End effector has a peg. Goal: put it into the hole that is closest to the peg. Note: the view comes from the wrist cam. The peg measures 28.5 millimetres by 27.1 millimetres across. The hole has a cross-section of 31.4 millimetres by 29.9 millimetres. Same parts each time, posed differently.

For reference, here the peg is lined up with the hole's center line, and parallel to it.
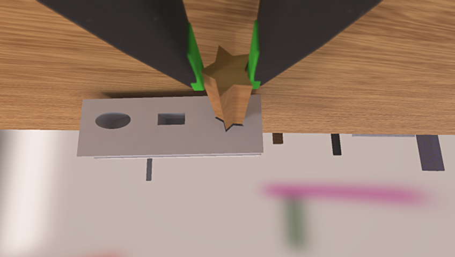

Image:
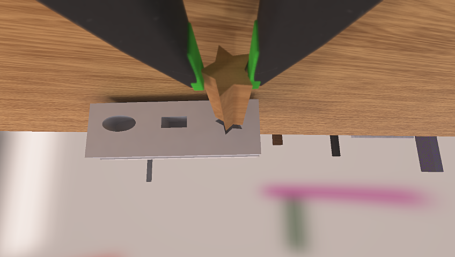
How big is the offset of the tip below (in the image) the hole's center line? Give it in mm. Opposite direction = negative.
0.3
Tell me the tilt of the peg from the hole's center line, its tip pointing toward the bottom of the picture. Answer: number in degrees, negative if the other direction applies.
0
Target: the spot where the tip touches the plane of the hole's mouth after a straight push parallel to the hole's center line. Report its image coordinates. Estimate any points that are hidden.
(230, 121)

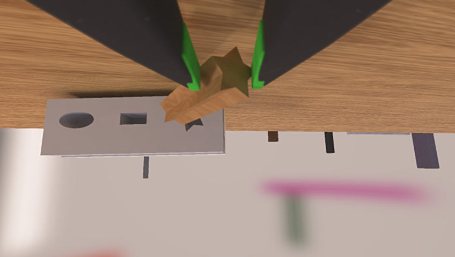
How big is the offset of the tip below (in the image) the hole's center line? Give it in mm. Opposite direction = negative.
0.1
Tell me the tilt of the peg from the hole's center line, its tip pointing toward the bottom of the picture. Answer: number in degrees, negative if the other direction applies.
0
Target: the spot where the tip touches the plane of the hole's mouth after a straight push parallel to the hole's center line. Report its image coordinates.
(181, 117)

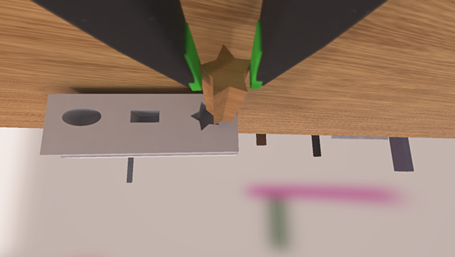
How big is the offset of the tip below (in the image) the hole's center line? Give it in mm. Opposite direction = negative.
-2.1
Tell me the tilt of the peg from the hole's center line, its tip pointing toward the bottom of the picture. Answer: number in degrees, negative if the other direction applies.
-2
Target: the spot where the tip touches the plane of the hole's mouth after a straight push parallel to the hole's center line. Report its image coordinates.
(220, 114)

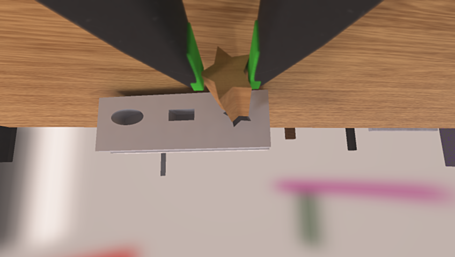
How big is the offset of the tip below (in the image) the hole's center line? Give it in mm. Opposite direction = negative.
-1.7
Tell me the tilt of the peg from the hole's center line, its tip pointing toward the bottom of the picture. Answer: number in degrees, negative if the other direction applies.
-4
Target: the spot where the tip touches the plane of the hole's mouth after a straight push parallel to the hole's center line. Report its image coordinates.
(236, 111)

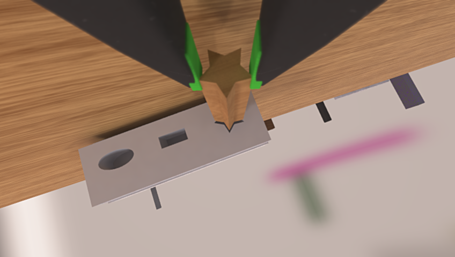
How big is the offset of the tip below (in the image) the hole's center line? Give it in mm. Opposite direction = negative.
0.1
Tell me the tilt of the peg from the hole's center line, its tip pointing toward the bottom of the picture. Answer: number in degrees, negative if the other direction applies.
0
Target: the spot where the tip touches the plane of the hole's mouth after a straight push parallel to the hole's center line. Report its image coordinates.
(228, 117)

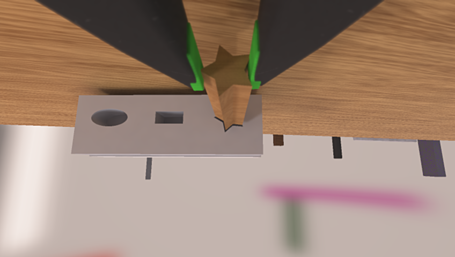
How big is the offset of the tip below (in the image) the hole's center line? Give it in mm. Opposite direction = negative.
-0.6
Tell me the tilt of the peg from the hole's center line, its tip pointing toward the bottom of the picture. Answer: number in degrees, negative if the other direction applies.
0
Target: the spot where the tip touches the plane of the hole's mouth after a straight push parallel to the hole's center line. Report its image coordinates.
(230, 116)
